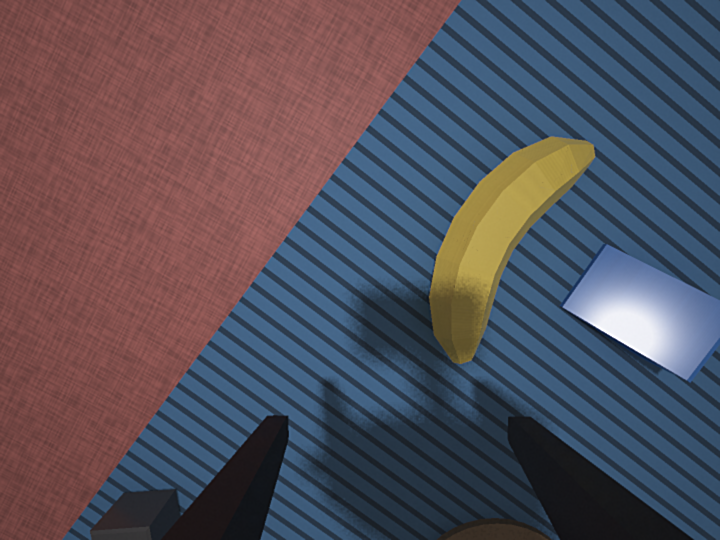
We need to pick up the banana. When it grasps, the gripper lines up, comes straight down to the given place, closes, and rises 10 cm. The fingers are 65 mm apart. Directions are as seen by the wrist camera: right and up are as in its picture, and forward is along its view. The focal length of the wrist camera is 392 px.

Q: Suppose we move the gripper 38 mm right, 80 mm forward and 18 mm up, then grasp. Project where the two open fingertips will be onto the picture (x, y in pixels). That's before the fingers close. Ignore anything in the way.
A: (393, 327) and (523, 327)

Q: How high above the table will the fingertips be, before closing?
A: 3 mm

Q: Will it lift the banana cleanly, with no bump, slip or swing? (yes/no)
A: yes
